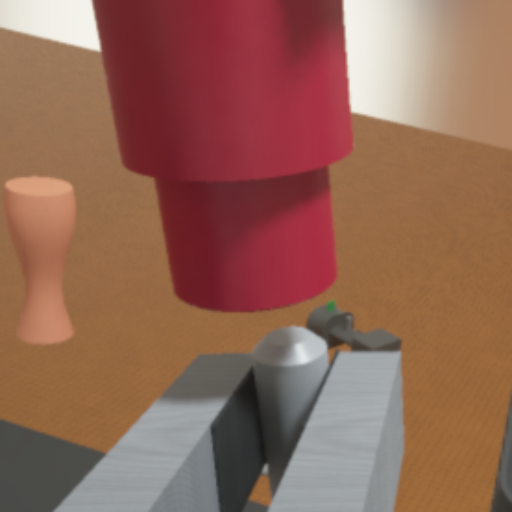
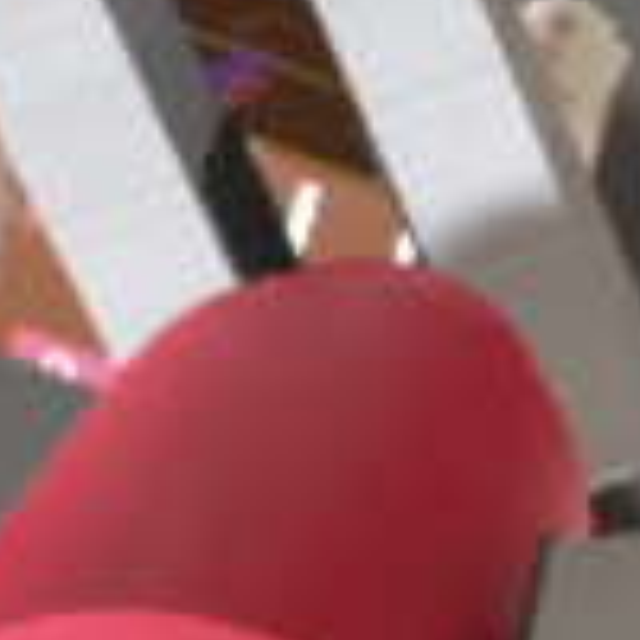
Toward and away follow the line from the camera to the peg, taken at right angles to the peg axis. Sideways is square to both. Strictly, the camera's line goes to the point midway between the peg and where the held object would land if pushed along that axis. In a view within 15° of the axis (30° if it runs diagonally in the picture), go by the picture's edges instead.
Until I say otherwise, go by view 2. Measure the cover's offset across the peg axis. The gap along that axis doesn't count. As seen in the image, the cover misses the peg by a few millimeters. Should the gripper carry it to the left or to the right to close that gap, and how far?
To the right, 2.2 mm

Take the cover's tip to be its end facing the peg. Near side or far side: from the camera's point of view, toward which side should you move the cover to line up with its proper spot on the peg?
Far side

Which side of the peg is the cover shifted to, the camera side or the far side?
The camera side, 5.1 mm.
